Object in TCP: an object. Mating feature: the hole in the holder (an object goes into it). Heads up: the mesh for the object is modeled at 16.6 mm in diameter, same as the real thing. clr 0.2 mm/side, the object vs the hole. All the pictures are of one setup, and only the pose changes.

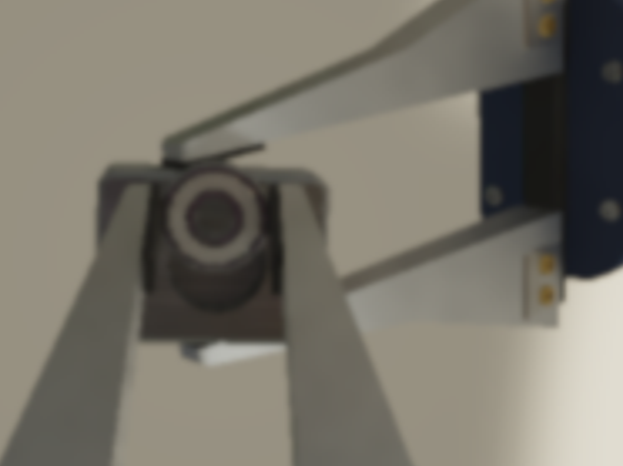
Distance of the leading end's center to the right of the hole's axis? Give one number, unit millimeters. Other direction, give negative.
-1.0
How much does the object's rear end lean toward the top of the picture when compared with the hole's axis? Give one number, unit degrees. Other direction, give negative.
0
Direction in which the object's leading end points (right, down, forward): [0.01, -0.17, 0.99]

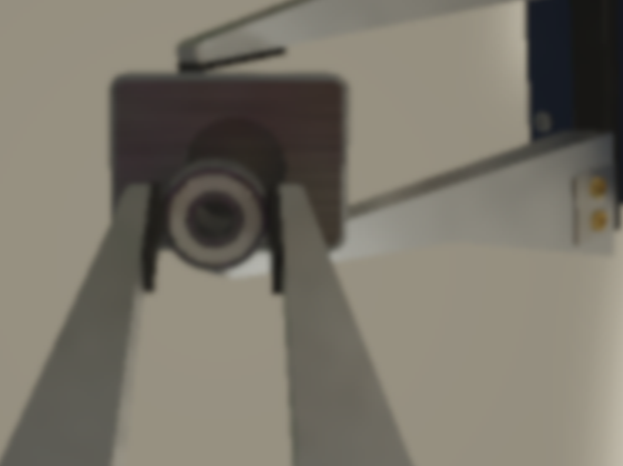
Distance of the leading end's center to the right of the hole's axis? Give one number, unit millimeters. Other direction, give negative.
-3.1
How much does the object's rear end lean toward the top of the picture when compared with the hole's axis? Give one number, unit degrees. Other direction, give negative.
-2
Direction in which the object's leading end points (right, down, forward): [0.01, -0.22, 0.98]

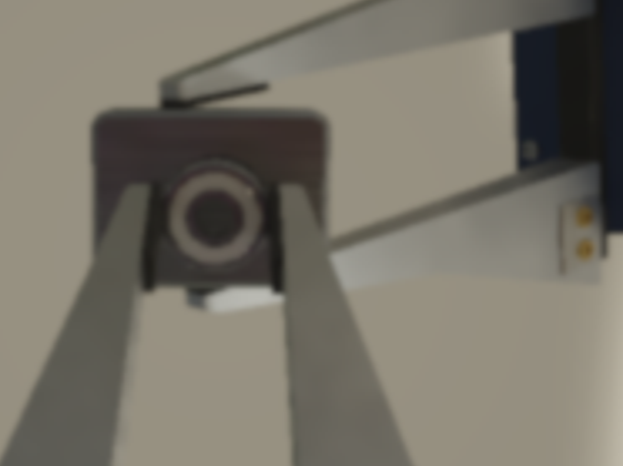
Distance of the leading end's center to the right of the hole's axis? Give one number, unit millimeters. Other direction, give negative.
0.0
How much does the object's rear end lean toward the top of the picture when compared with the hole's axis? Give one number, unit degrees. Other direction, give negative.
0
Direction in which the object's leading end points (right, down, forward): [0.01, -0.17, 0.99]

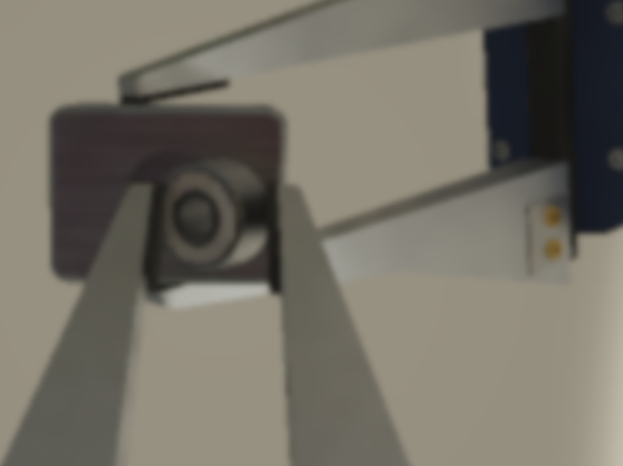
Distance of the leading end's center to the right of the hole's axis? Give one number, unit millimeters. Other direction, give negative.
8.9
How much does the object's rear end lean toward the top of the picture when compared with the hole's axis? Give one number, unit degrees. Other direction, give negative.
0
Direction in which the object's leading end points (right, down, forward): [0.55, -0.15, 0.82]

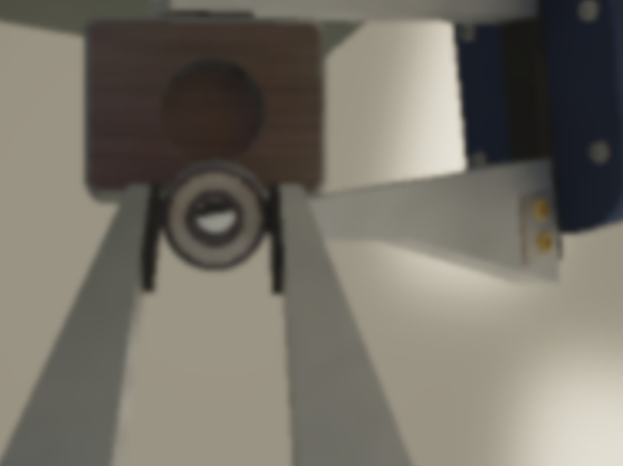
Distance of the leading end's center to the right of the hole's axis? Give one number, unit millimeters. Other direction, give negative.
0.1
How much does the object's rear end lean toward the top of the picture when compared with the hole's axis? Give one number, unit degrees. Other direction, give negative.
-10
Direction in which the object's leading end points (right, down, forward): [0.01, -0.17, 0.99]
